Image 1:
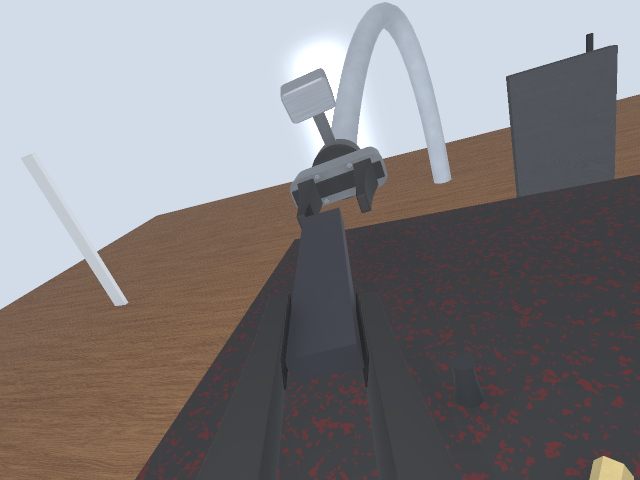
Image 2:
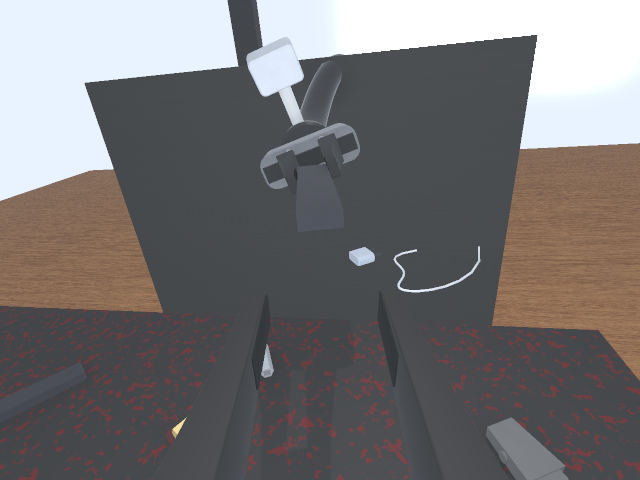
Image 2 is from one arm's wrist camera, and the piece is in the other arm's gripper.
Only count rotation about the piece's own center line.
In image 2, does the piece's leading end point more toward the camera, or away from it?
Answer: toward
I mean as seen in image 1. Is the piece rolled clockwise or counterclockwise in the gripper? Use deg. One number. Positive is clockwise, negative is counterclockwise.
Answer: -16
